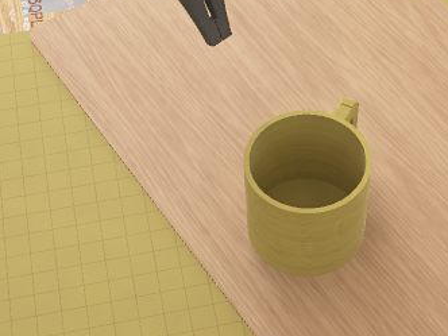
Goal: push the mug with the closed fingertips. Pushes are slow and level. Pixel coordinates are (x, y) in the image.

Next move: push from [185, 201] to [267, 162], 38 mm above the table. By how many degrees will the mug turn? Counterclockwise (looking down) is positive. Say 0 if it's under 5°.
-16
